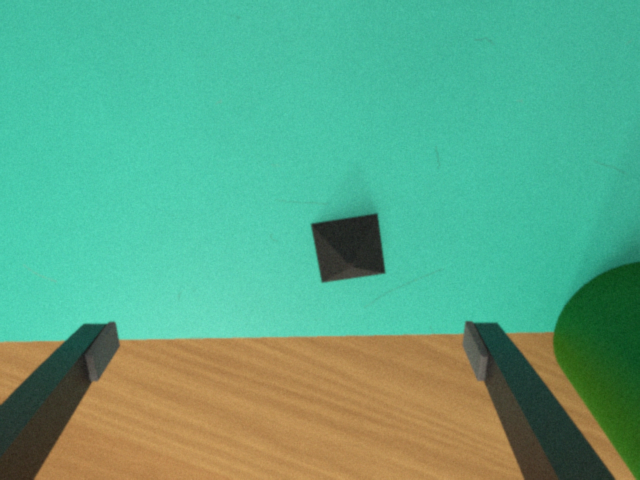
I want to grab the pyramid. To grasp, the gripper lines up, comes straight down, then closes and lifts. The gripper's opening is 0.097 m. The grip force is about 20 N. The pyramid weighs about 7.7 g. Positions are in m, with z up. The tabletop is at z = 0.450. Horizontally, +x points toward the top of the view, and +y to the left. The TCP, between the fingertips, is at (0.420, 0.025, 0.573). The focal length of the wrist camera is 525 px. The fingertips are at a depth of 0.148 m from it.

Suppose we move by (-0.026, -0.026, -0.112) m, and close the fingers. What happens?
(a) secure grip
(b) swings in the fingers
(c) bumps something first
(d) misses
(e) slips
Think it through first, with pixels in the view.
Open fingertips: (259, 253) and (454, 253)
Their height above the table: 0.011 m
Way in: clear.
The fingers overlap it by 0.009 m from their tips.
They meet a corner or a slope.
That's too steep for friction to hold.
Answer: e
